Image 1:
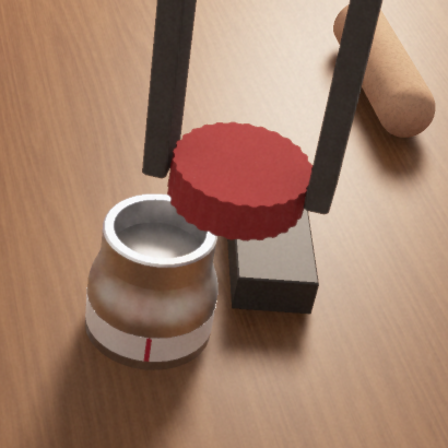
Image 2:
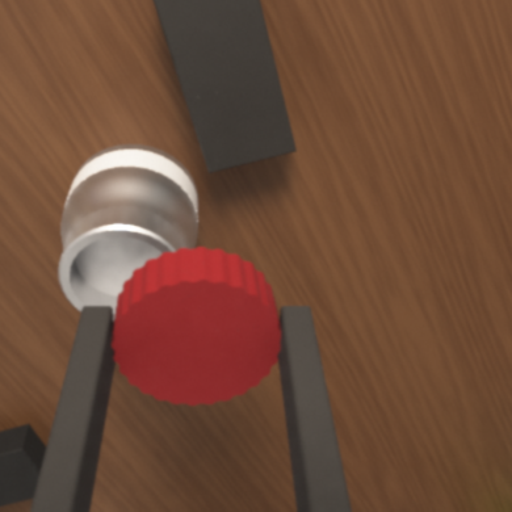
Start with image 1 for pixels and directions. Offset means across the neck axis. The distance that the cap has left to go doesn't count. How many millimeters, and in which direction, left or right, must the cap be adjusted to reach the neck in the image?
21 mm, left
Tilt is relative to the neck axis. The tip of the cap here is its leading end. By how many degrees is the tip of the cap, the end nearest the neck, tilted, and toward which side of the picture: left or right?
2° to the left
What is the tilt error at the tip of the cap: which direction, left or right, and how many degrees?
Left, 2°
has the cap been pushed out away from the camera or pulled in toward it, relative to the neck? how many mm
pulled in toward the camera, 1 mm
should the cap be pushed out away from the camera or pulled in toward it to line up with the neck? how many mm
pushed out away from the camera, 1 mm
